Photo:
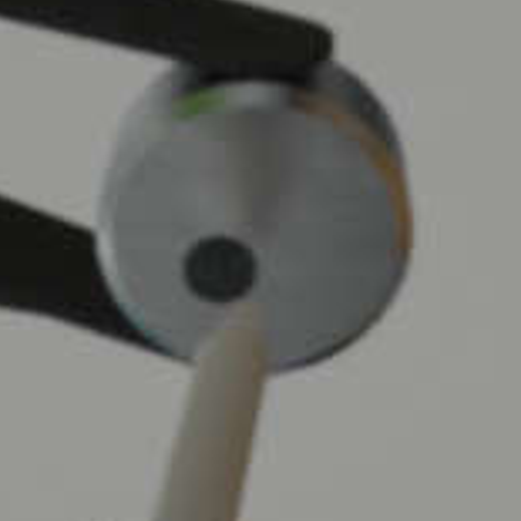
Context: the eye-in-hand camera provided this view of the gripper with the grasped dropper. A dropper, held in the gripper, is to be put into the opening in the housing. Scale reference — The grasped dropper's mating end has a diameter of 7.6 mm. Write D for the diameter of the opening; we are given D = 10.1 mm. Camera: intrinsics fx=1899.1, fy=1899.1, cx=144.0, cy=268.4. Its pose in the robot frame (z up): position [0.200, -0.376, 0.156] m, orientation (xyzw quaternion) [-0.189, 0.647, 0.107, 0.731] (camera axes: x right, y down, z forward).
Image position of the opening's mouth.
(219, 270)

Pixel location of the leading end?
(247, 300)

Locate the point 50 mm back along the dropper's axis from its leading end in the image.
(199, 499)

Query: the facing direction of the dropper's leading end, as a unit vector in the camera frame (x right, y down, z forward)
[0.15, -0.40, 0.90]

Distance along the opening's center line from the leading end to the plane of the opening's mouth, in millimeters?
11 mm

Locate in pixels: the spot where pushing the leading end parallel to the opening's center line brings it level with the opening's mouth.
(249, 265)

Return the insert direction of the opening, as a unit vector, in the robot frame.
[1.00, 0.00, 0.07]

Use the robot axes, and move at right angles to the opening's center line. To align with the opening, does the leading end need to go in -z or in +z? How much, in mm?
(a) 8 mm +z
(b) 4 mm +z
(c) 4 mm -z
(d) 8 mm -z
b

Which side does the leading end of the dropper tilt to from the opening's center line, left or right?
right

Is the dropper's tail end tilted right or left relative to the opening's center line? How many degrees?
left, 5°

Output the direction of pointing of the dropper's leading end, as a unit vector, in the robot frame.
[1.00, -0.01, -0.01]

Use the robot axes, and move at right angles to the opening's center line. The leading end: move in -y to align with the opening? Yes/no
no

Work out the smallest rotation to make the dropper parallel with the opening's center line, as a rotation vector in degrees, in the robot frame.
[0, -5, 0]
